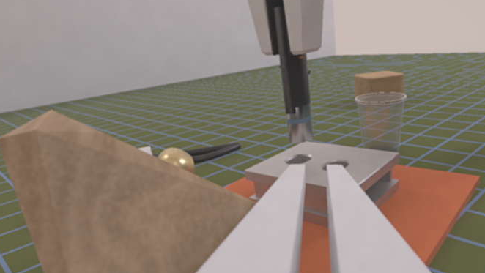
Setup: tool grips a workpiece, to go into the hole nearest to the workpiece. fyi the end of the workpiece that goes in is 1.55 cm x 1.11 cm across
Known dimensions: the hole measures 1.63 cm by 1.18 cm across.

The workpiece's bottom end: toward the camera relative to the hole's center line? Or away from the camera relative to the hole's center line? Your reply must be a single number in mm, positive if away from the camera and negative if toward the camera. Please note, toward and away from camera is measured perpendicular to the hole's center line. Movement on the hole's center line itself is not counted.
+2.9

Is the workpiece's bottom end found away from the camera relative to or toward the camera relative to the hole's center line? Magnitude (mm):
away, 2.9 mm

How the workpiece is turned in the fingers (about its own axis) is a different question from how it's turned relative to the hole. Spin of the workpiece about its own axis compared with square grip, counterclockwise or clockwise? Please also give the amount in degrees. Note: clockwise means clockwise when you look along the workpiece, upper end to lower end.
0°

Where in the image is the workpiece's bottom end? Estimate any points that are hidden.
(301, 139)

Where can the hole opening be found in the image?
(298, 159)

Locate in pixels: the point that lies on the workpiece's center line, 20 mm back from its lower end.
(298, 104)

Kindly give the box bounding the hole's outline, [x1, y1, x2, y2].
[286, 154, 311, 164]

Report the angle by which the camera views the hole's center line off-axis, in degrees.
71°

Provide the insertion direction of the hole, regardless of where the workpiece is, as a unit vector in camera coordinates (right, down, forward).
[0.08, 0.92, 0.39]

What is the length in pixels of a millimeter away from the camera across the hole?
0.6

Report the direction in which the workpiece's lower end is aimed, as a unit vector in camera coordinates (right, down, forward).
[0.08, 0.92, 0.39]

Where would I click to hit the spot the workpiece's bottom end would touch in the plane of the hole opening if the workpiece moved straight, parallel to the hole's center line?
(303, 157)

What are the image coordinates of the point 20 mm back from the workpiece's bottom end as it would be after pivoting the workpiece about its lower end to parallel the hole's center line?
(298, 104)

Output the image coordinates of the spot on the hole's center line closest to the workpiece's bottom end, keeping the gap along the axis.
(296, 141)
